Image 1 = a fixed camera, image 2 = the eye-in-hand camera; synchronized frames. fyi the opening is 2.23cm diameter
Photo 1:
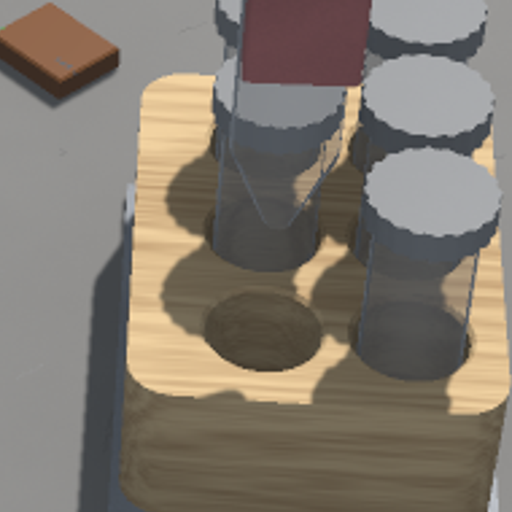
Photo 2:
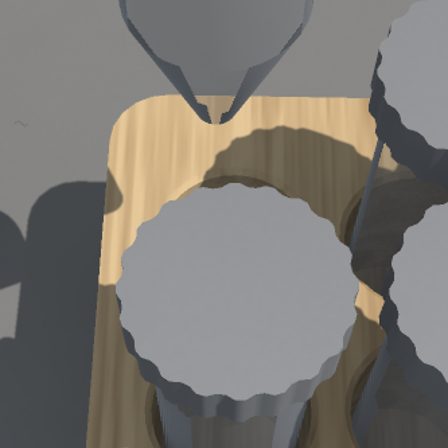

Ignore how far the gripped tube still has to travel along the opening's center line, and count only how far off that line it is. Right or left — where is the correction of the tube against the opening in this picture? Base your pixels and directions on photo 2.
Right
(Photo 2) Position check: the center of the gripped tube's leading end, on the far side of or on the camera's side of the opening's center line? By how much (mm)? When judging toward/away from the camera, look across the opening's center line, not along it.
0 mm
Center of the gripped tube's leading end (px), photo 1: (277, 220)
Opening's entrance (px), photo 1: (263, 328)
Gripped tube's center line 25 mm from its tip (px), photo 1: (287, 115)
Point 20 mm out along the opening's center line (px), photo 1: (272, 249)
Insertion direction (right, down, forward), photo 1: [0.02, 0.75, 0.67]
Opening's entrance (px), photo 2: (234, 234)
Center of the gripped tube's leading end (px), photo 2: (216, 107)
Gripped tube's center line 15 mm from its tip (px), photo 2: (216, 14)
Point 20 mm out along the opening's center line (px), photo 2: (237, 154)
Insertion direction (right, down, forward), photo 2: [0.00, 0.37, 0.93]
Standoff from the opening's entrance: 30 mm
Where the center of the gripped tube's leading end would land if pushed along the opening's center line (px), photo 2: (216, 235)
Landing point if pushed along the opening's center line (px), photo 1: (264, 338)
